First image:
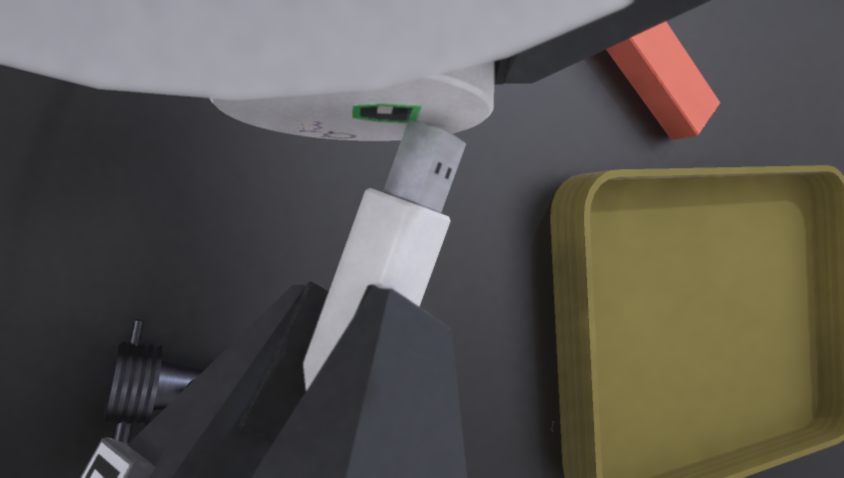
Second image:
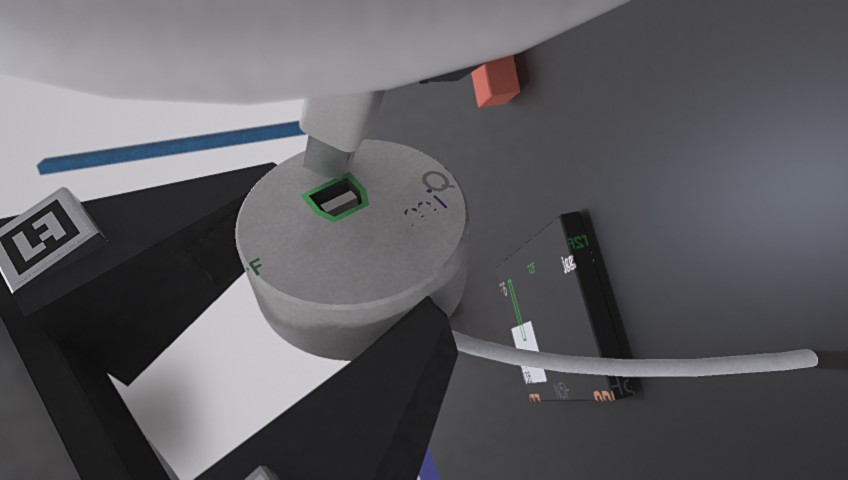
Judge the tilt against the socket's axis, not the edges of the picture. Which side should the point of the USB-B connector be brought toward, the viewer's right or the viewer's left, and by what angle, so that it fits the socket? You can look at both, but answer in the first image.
The viewer's left, 19°
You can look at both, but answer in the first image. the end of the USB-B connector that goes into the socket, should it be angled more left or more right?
left
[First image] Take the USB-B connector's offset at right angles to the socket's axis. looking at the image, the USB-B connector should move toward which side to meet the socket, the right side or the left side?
the left side
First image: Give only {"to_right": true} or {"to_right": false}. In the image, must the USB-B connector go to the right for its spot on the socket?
{"to_right": false}
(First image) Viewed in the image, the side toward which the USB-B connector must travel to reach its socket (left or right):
Left
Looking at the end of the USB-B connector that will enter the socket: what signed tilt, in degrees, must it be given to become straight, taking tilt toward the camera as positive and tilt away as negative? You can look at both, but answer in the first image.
-6°
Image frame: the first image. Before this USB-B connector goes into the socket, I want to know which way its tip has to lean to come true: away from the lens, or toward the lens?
Away from the lens
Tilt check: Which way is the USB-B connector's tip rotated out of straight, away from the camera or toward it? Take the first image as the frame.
The tip is rotated 6° toward the camera.
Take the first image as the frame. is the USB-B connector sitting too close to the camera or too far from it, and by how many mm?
too far from the camera, 3.9 mm
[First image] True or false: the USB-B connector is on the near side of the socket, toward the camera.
False
